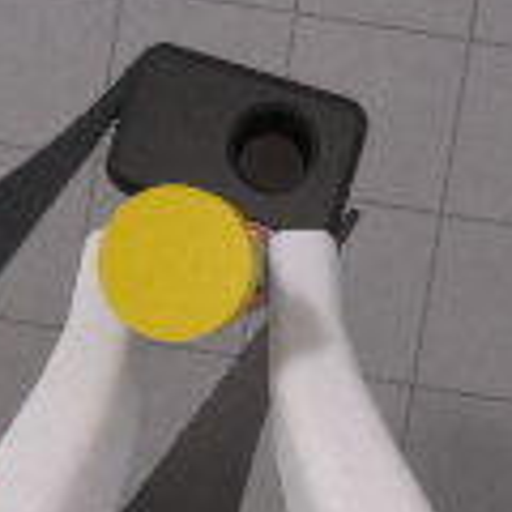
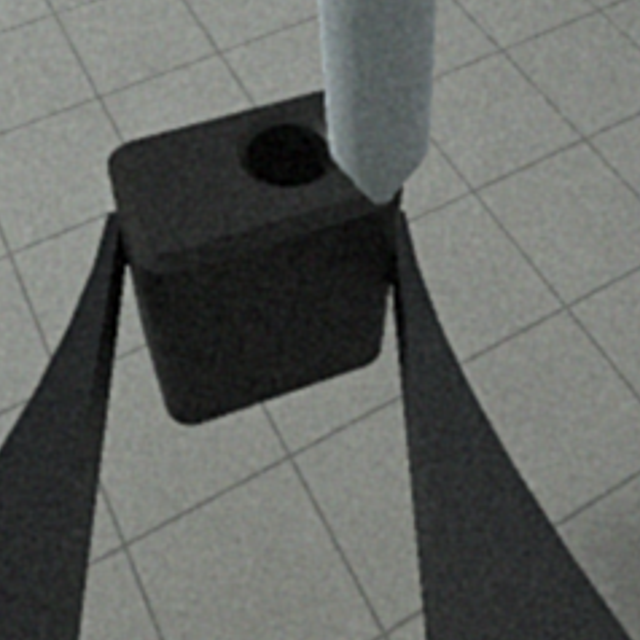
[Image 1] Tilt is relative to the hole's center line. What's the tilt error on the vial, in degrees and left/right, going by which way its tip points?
6° right

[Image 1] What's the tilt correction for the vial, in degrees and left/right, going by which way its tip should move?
6° left

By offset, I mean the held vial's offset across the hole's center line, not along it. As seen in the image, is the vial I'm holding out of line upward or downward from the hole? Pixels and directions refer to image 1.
downward

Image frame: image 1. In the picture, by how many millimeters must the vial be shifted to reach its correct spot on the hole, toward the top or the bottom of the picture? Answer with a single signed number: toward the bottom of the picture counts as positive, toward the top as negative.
-20.0 mm
